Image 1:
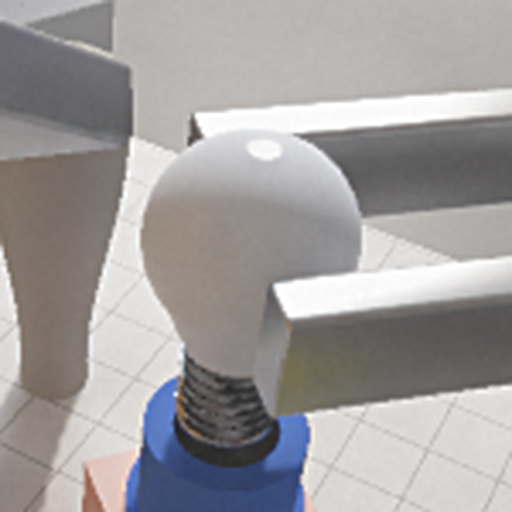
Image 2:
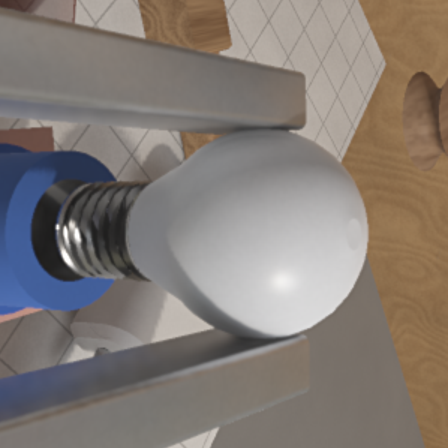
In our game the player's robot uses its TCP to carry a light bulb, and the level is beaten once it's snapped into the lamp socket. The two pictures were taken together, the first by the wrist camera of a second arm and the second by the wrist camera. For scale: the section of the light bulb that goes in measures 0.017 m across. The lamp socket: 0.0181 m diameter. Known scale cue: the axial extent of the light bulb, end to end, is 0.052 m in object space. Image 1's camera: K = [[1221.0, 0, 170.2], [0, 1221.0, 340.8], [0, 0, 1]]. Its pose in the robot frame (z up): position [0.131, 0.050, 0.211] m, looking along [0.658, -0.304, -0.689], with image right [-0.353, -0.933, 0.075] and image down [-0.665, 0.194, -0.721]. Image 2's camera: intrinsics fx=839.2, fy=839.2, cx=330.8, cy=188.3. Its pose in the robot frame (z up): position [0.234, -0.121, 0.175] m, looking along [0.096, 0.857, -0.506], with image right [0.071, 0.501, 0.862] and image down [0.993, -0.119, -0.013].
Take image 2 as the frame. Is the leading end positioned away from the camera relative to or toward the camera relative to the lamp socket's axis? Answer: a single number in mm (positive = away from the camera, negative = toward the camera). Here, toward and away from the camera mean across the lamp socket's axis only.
0.9

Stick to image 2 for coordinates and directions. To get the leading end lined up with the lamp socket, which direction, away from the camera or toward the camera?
toward

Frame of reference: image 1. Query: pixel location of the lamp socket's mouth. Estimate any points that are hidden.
(227, 426)

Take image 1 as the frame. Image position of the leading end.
(224, 412)

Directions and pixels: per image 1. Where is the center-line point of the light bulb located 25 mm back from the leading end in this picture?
(241, 299)

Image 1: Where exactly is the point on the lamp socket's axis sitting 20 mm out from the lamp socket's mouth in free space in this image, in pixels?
(240, 339)

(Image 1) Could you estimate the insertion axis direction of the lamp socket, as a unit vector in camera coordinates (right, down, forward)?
[-0.07, 0.72, 0.69]

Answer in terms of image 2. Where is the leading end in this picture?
(90, 229)

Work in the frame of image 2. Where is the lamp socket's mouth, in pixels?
(72, 230)

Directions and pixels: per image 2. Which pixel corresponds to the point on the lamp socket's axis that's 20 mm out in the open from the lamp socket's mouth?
(158, 231)

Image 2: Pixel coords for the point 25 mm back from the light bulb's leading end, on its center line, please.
(203, 231)

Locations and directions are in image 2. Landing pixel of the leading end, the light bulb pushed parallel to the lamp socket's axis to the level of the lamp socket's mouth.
(76, 229)

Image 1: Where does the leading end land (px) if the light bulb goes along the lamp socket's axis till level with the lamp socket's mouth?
(221, 427)
